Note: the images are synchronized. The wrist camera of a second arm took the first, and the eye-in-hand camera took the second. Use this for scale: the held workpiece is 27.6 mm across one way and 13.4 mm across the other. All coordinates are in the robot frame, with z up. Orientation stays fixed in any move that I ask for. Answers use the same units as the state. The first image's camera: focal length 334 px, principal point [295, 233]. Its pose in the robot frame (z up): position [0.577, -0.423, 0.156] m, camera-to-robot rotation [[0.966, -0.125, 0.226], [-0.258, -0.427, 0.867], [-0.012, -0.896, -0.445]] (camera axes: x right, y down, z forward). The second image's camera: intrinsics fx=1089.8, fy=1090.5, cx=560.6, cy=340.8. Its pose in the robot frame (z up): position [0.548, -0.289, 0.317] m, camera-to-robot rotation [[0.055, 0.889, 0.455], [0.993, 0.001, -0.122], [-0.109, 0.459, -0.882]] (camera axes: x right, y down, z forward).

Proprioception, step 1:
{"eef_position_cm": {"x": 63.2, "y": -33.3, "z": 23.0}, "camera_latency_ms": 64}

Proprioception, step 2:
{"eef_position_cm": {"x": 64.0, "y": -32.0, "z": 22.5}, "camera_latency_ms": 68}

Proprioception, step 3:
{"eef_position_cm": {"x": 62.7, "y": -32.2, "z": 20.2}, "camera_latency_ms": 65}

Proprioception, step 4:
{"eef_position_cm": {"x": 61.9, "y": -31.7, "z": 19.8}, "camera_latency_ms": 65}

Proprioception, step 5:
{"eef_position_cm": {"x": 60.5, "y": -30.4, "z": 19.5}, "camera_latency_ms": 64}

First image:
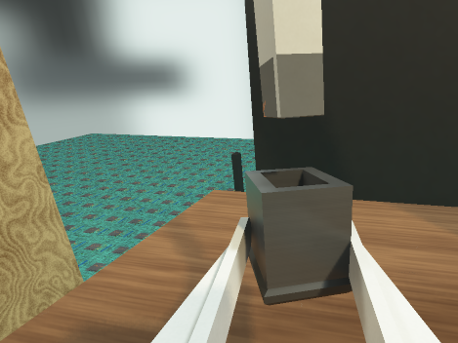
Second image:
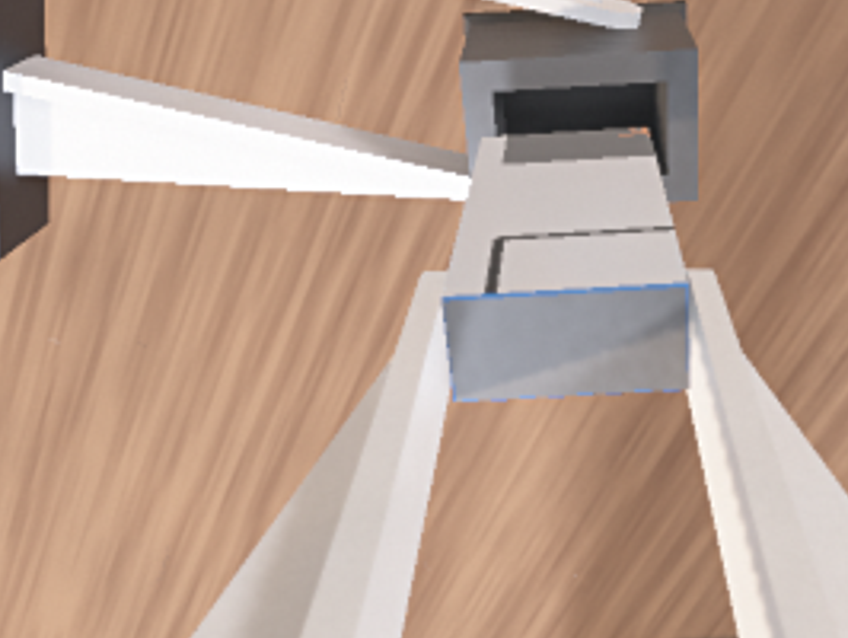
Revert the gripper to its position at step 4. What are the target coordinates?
{"x": 61.9, "y": -31.7, "z": 19.8}
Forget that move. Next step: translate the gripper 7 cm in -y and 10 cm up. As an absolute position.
{"x": 60.5, "y": -37.4, "z": 29.5}
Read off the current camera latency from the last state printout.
64 ms
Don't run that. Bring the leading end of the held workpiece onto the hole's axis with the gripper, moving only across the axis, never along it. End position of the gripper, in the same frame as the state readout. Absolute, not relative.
{"x": 60.5, "y": -30.1, "z": 19.5}
